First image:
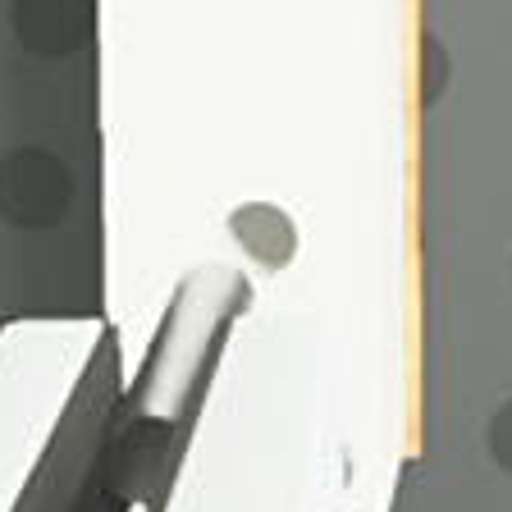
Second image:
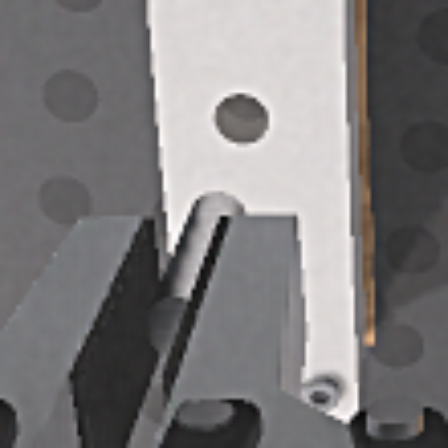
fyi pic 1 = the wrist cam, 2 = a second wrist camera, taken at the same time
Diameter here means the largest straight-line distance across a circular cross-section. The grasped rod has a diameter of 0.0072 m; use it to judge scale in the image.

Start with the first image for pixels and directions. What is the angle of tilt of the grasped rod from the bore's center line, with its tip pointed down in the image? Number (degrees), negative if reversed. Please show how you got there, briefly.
Tip at (213, 301)
30 mm back along its center line: (151, 458)
If it were straight, that would be at (145, 405)
The difference has a component of 53.4 px down in the image
At about 13.62 px/mm, that's 53.4 / 13.62 = 3.9 mm
Its back end leans asin(3.9 / 30) = 7° that way, so its tip points up in the image
=> -7
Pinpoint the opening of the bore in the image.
(258, 239)
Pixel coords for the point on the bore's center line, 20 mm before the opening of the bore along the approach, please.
(225, 290)
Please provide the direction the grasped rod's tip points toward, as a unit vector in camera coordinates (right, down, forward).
[-0.02, -0.25, 0.97]
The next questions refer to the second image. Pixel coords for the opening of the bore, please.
(241, 119)
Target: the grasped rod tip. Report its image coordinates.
(218, 218)
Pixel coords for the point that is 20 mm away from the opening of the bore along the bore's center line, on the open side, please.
(224, 189)
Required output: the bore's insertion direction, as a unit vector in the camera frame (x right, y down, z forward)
[-0.03, -0.37, 0.93]
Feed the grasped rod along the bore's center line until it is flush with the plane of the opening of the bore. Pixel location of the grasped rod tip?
(242, 123)
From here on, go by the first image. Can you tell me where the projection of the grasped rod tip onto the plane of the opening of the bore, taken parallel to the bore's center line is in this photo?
(258, 232)
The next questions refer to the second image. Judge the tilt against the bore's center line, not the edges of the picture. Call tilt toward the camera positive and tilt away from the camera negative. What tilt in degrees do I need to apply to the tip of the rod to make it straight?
+7°
